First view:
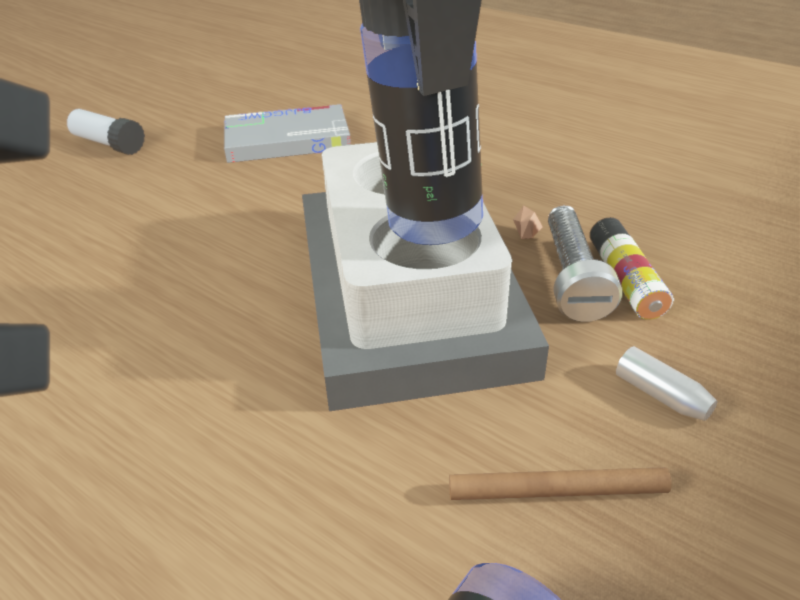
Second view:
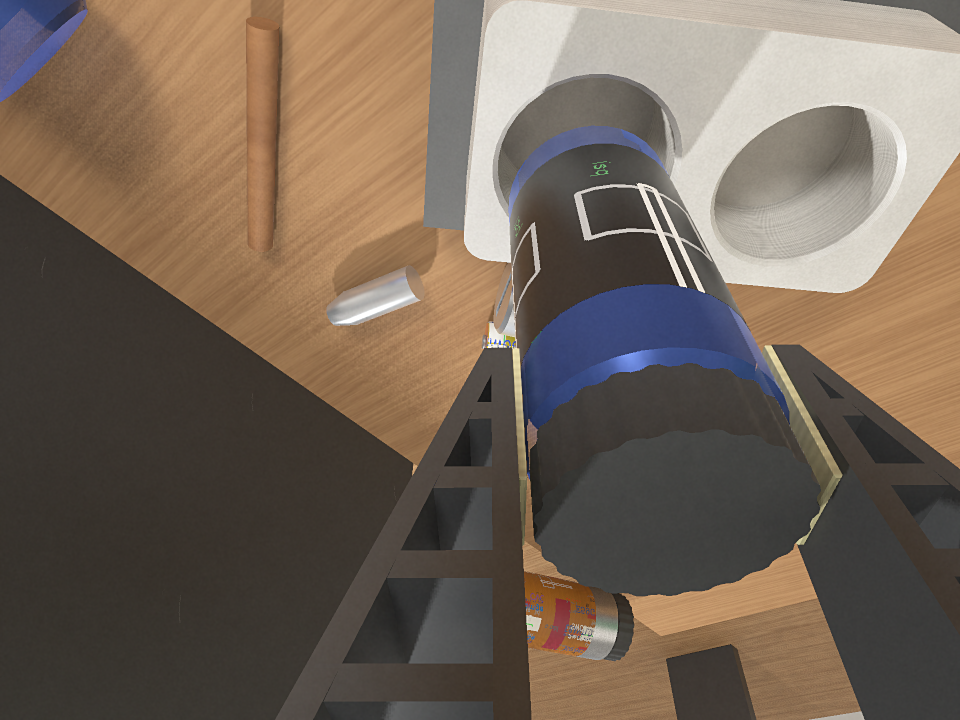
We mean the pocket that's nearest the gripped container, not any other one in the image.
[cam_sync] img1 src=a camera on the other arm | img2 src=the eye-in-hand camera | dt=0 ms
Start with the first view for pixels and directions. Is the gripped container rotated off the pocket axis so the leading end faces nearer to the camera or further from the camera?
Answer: Further
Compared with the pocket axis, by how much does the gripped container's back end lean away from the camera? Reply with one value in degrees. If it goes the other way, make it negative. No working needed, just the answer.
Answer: -2
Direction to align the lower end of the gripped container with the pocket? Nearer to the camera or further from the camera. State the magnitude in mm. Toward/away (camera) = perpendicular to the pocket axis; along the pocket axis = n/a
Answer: Nearer, 1.5 mm
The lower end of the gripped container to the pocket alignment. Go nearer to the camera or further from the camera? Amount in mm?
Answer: Nearer, 1.5 mm
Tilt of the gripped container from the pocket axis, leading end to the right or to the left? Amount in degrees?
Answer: Right, 5°
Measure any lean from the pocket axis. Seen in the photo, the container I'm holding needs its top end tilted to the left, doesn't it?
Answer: No
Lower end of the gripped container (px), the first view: (436, 219)
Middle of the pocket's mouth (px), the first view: (425, 236)
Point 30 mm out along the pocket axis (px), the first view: (424, 174)
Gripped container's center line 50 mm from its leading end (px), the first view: (425, 111)
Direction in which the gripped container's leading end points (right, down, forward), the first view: [0.11, 0.76, 0.64]
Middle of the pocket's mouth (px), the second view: (585, 170)
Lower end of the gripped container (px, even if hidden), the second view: (586, 201)
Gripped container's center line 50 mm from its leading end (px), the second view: (617, 317)
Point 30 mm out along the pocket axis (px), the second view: (600, 236)
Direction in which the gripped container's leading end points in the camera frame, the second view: [0.01, -0.65, 0.76]
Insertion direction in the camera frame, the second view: [0.01, -0.71, 0.70]
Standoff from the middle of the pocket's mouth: 7.2 mm
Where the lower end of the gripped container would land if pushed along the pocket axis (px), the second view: (583, 187)
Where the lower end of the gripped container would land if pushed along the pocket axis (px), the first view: (435, 234)
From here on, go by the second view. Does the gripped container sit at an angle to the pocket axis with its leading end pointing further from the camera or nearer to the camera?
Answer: Further
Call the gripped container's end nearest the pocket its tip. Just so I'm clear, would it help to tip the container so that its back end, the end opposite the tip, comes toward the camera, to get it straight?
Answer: No
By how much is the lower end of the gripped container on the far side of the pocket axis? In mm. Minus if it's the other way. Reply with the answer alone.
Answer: 4.7
